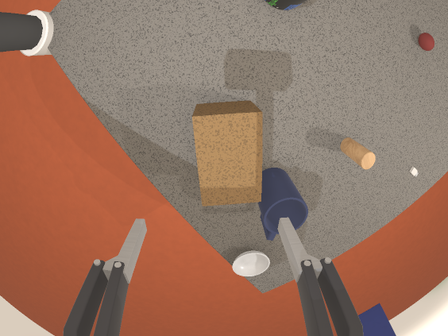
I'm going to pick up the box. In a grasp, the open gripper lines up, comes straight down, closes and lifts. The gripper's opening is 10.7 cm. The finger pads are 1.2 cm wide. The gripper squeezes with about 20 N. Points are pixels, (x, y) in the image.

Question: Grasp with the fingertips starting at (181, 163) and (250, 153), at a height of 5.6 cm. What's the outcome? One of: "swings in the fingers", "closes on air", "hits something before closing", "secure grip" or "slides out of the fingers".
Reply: hits something before closing
